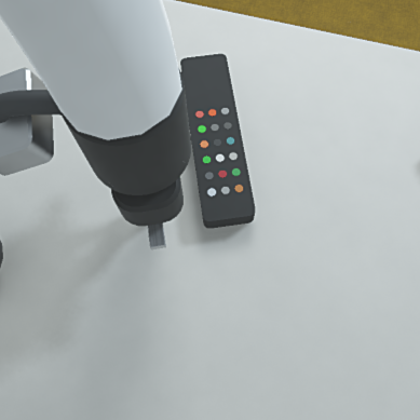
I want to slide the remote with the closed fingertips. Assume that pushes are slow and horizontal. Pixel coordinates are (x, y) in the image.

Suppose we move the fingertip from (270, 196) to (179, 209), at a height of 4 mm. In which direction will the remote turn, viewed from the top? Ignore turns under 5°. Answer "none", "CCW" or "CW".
CW
